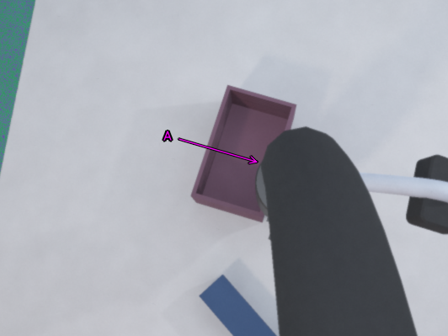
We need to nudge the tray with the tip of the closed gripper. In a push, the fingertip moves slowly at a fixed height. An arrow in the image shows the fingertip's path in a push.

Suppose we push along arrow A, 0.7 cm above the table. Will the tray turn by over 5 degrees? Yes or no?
No
